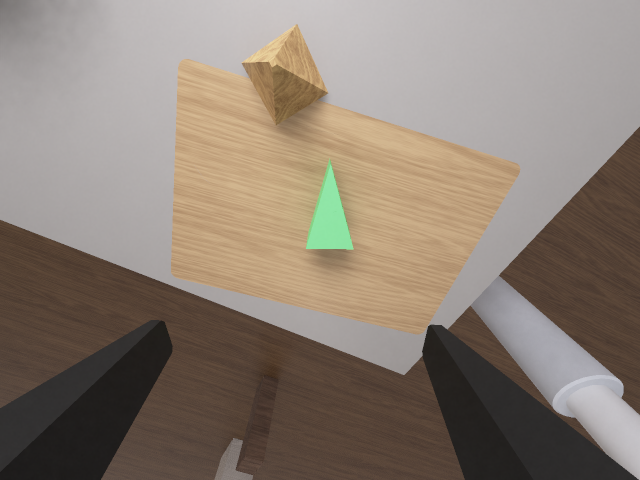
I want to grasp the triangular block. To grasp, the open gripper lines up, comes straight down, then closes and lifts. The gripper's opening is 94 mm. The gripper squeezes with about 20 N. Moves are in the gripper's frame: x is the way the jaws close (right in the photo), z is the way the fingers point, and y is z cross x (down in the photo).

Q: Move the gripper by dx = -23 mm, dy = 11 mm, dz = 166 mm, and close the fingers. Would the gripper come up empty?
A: Yes.
